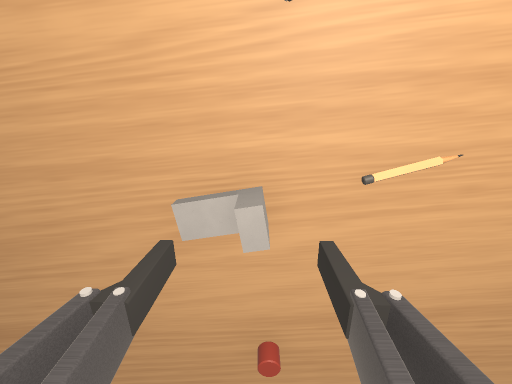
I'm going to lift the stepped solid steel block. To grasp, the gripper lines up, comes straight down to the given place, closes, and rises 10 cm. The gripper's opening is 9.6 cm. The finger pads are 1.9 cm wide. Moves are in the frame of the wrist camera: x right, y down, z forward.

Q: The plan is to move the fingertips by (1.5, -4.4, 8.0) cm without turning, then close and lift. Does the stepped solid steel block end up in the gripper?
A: Yes.
